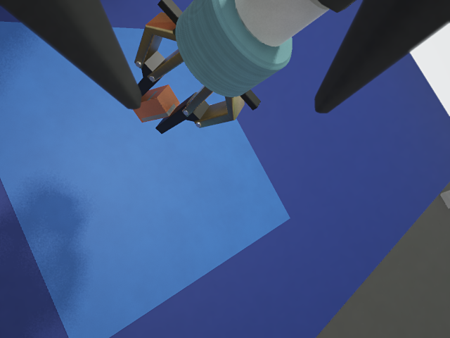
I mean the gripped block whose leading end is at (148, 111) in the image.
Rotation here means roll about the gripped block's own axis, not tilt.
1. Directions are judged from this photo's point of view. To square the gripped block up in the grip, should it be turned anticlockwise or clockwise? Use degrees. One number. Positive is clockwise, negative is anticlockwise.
-19
